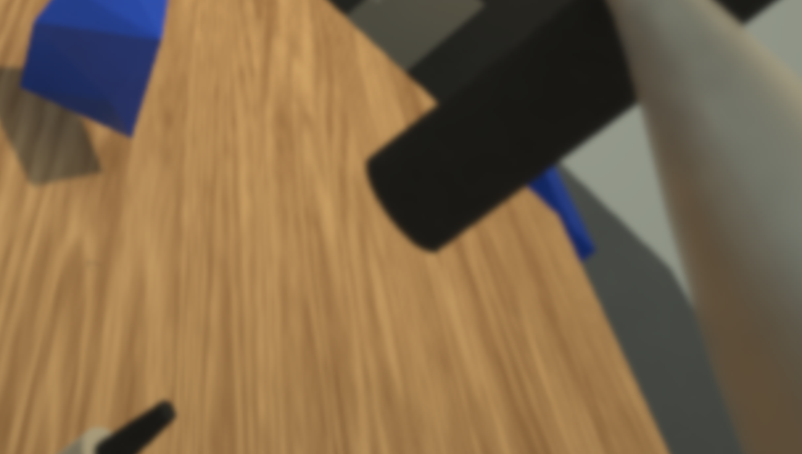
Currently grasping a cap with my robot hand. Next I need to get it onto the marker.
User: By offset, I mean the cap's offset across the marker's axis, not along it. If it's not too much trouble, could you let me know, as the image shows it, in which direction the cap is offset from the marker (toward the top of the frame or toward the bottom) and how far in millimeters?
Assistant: Toward the top of the frame, 1.3 mm

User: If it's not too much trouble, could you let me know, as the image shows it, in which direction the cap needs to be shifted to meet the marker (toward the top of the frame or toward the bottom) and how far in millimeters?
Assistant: Toward the bottom of the frame, 1.3 mm

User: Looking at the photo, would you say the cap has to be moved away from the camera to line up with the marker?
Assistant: Yes
